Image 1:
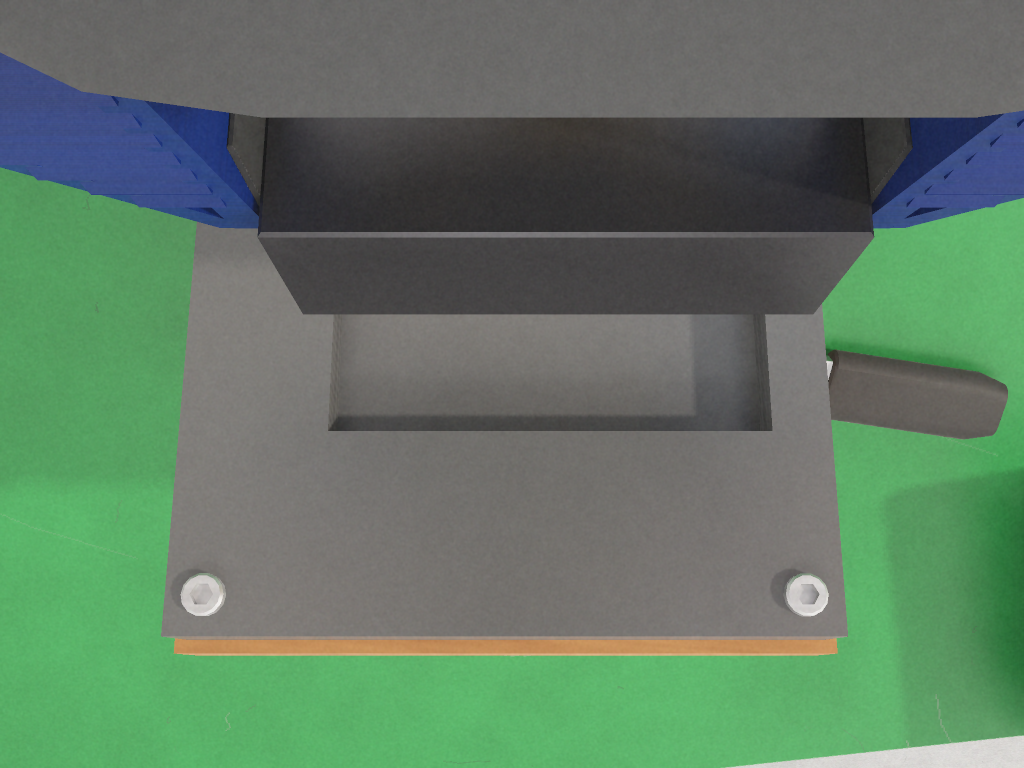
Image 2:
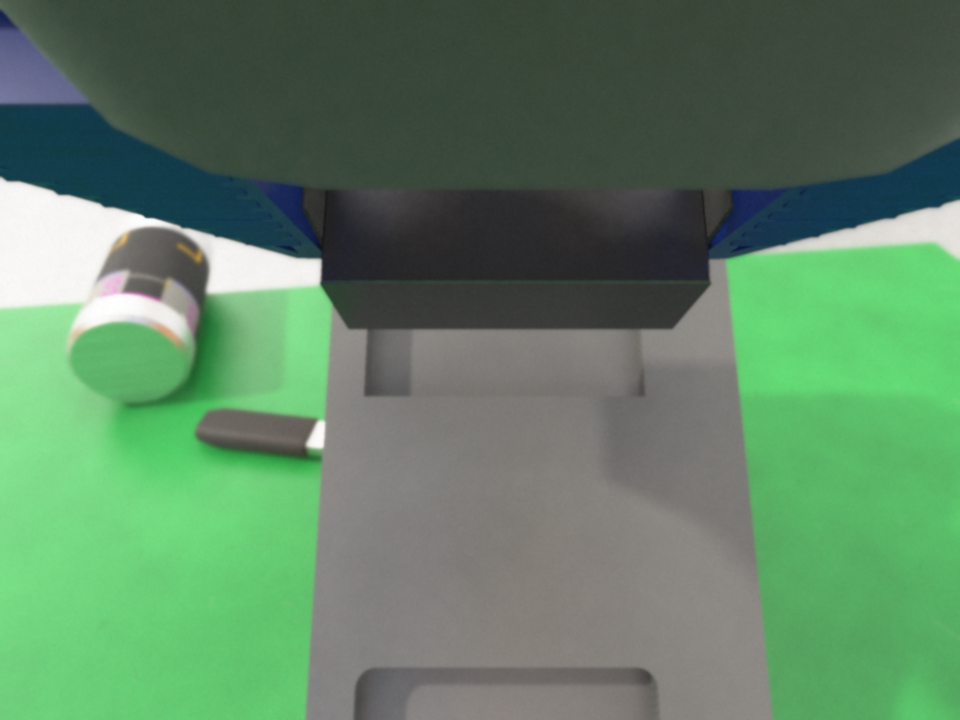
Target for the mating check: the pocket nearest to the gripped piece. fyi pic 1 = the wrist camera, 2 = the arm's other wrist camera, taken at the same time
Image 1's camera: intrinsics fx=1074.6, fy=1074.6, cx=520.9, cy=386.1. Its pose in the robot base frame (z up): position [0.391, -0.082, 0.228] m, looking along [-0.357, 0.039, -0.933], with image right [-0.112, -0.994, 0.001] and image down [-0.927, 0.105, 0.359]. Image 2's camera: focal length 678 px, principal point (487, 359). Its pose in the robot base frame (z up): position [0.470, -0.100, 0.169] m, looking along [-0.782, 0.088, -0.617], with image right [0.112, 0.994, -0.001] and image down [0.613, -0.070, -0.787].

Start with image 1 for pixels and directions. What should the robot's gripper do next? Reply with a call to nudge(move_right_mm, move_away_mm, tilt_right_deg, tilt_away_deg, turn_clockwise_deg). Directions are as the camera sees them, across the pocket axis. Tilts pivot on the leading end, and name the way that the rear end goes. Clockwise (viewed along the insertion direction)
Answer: nudge(0.2, -0.4, 0, 0, 0)
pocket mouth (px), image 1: (549, 319)
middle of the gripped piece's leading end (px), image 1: (557, 206)
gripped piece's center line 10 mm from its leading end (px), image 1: (560, 165)
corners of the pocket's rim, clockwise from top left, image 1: (338, 213), (758, 214), (772, 431), (327, 430)
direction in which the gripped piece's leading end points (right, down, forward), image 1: [0.00, 0.27, 0.96]
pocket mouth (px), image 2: (504, 325)
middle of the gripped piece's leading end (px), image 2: (509, 260)
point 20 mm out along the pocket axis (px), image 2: (506, 294)
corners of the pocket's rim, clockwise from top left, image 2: (370, 258), (636, 258), (645, 396), (363, 396)
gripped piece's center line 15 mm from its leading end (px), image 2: (512, 221)
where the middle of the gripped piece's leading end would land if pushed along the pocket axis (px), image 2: (504, 327)
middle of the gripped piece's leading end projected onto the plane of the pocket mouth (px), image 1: (548, 317)
